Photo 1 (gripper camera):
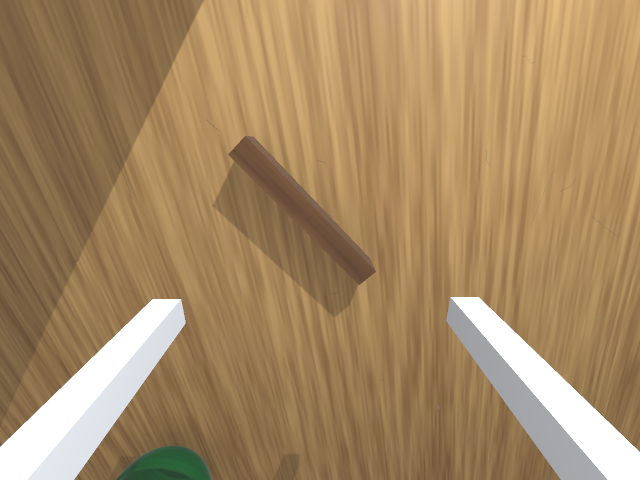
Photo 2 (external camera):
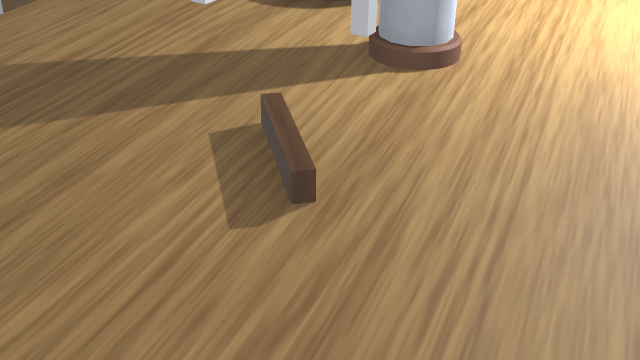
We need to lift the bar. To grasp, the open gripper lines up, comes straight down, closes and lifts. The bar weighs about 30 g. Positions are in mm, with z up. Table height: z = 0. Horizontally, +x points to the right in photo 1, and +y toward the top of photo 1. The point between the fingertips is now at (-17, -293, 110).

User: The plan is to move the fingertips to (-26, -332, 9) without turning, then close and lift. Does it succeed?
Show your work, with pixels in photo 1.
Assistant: Open fingertips: (237, 280) and (373, 279)
Their height above the table: 9 mm
Way in: clear.
The fingers overlap it by 15 mm from their tips.
They only catch its edge, so the first finger pushes it aside.
Answer: No
